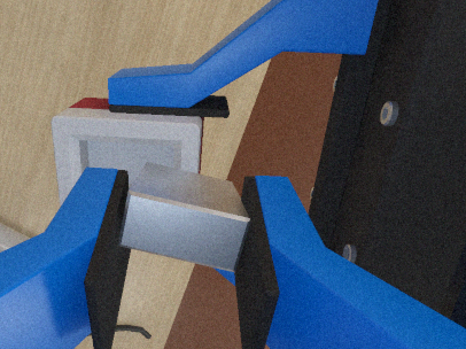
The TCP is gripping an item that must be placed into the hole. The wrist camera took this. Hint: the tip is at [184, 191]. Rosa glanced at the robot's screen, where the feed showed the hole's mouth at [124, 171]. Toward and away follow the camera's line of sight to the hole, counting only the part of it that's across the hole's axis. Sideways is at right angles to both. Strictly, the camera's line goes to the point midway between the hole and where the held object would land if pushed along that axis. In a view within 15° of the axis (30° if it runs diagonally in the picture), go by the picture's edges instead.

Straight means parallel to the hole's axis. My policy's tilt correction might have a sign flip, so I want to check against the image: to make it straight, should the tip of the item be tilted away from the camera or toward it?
The tip should be tilted toward the camera.
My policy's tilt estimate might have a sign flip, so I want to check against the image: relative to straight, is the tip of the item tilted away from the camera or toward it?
The tip is tilted away from the camera.
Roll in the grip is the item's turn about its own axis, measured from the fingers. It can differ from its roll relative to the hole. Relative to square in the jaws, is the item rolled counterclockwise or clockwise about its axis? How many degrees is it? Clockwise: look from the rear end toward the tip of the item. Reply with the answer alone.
Clockwise, 10°
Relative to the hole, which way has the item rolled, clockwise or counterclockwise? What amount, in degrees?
Clockwise, 10°
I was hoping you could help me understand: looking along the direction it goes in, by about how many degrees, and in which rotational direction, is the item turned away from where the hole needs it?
10° clockwise
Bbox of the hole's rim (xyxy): [76, 142, 172, 199]
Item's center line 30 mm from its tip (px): [183, 231]
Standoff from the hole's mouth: 5 mm
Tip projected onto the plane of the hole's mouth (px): [186, 183]
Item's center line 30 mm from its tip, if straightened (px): [168, 261]
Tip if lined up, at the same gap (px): [119, 179]
